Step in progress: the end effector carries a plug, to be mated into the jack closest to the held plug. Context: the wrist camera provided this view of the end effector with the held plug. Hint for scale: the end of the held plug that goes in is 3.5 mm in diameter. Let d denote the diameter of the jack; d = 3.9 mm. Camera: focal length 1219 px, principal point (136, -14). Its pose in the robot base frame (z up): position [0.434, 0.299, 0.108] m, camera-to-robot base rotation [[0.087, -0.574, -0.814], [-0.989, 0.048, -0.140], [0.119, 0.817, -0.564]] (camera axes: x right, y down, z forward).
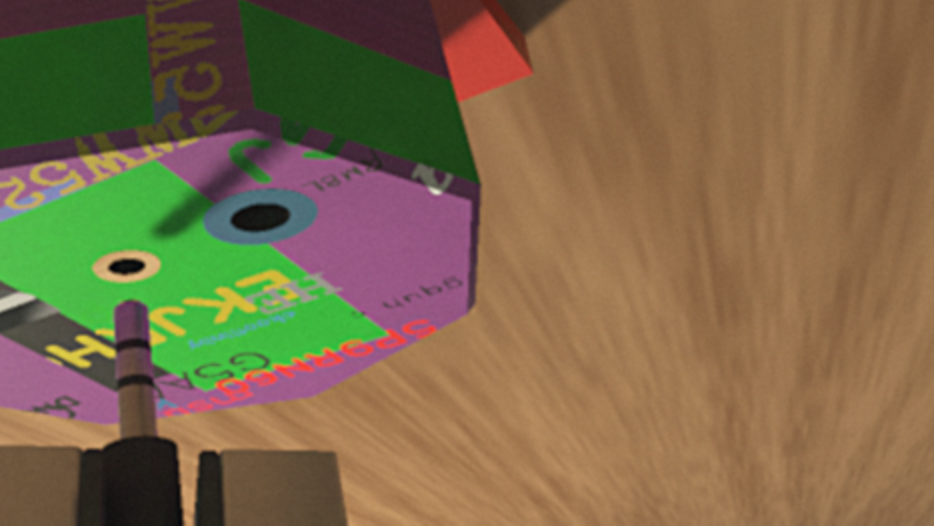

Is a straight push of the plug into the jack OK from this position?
Yes. It's lined up and straight, so push it straight in.
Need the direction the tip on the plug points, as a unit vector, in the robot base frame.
[-0.08, -0.06, -0.99]
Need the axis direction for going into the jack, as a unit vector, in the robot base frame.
[-0.08, -0.06, -1.00]
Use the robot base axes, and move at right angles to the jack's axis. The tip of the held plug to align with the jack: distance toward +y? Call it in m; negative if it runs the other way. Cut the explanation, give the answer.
0.000
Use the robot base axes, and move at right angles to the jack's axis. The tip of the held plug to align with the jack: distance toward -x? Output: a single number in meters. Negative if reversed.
0.000
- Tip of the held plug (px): (130, 304)
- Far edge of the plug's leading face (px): (130, 309)
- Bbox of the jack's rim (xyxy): [107, 257, 146, 275]
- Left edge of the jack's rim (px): (107, 267)
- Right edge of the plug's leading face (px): (142, 303)
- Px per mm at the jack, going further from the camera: 4.5
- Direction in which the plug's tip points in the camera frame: [-0.06, -0.77, 0.63]
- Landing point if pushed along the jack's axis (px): (127, 265)
